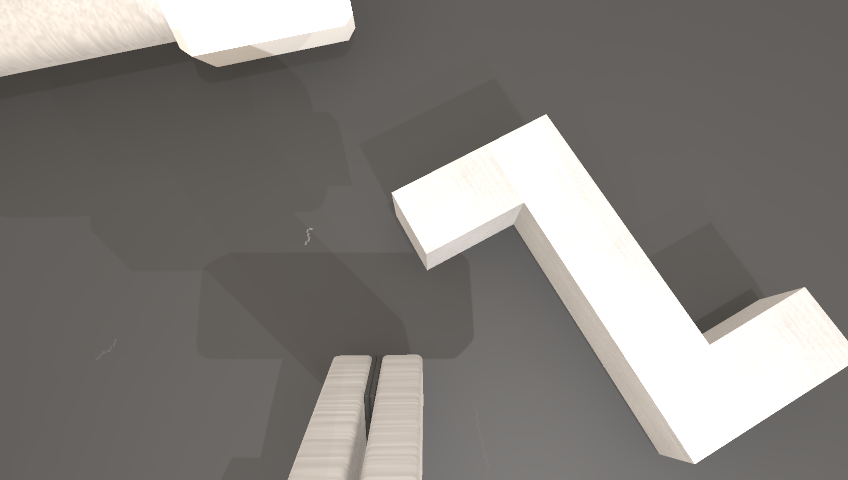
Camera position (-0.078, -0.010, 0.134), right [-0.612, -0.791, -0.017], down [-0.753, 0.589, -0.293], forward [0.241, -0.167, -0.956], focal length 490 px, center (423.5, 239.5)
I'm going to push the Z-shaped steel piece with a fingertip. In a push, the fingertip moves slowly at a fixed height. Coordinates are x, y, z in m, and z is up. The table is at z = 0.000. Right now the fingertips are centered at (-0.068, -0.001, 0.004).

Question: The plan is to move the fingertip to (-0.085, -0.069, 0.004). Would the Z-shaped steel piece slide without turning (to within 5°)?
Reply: Yes.

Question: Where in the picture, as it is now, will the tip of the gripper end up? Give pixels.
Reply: (619, 272)

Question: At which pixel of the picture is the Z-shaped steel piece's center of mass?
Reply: (600, 278)

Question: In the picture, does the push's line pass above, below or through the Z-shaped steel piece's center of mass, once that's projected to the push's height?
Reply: Through it

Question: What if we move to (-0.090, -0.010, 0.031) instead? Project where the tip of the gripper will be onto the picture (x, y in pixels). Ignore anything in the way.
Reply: (470, 441)

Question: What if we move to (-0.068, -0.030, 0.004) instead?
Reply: (467, 309)

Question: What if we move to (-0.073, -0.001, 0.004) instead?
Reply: (391, 396)
